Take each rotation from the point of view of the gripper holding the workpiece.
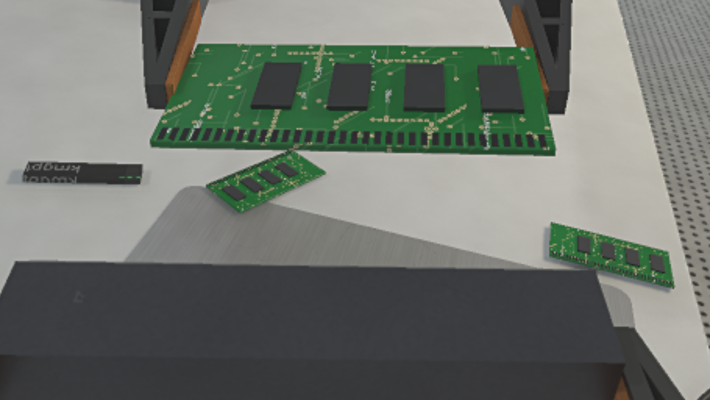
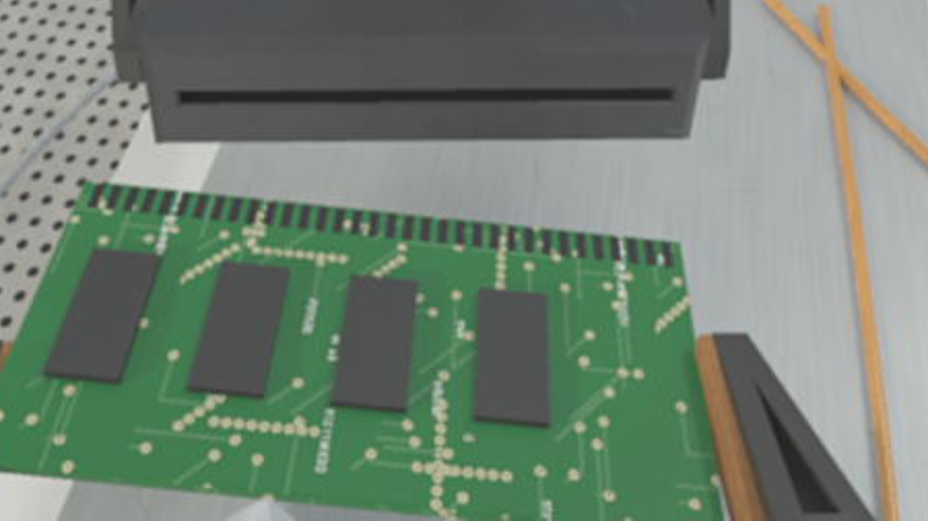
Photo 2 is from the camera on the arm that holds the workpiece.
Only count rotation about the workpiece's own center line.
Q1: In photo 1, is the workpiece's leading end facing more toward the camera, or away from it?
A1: Toward
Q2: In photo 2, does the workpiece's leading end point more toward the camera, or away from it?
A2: Away
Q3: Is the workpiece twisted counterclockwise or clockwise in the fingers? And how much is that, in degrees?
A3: Clockwise, 3°
